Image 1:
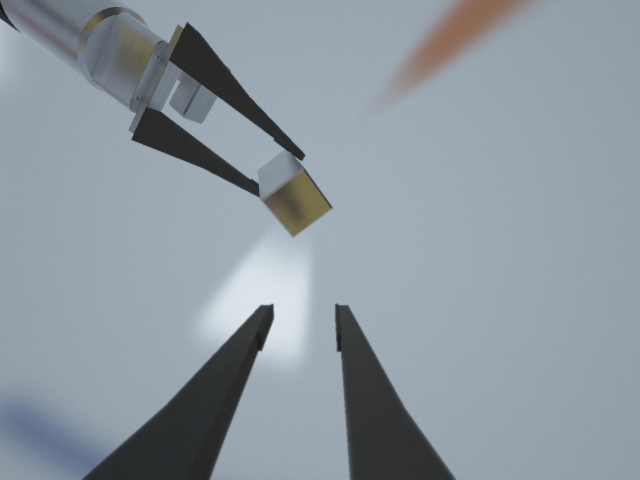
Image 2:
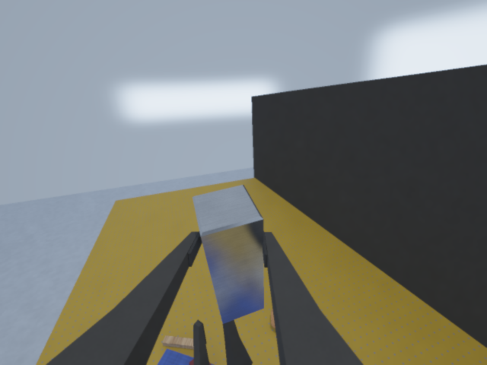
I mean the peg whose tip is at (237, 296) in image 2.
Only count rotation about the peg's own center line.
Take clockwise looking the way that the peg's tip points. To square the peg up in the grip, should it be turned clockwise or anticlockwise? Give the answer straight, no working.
clockwise
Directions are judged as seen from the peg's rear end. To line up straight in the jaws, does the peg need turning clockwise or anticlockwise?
clockwise
